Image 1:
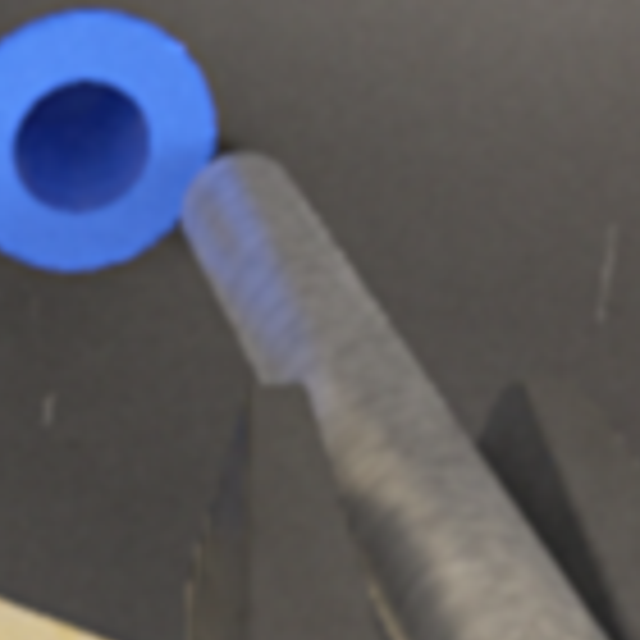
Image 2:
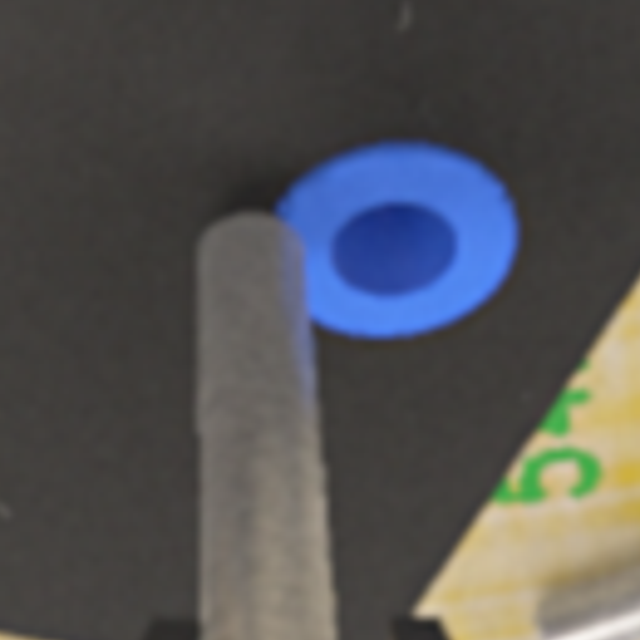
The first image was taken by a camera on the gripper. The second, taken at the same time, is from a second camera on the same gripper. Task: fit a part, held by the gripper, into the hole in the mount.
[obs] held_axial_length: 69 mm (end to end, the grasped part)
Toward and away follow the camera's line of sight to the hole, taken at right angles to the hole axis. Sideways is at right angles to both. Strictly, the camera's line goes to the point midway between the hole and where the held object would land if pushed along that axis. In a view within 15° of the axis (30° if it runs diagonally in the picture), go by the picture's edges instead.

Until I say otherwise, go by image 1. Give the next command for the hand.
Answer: Swing the part's rear end 2° towards the camera, pivoting on its tip. Move the part 7.5 mm left and 7.5 mm towards the camera. Then push it straight in.
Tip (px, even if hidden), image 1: (234,201)
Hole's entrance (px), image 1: (81,147)
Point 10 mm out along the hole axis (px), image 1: (99,197)
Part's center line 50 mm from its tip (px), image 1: (478,611)
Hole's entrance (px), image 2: (393,250)
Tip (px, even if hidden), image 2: (251,244)
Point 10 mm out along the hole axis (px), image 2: (412,355)
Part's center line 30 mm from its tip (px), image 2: (267,607)
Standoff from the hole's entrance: 1.7 mm
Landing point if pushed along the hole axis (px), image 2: (249,227)
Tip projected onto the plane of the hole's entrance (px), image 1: (229,193)
